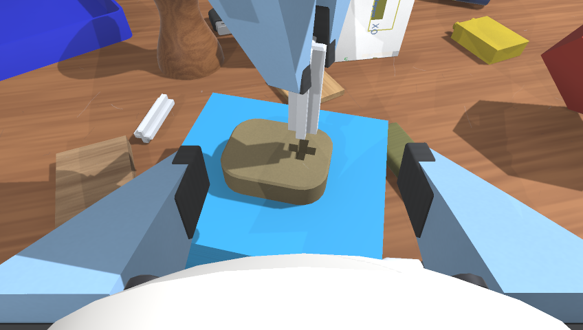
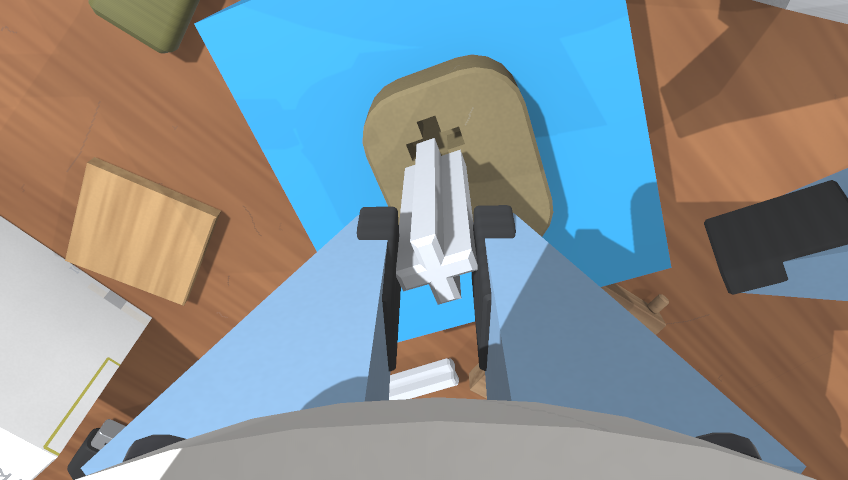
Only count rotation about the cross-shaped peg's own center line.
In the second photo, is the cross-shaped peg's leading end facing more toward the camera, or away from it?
away

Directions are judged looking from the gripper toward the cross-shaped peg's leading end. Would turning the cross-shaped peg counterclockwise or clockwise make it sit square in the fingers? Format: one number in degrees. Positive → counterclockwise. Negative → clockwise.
-18.8

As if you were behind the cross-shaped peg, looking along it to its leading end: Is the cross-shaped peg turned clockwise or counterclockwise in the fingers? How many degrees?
counterclockwise, 18.8°
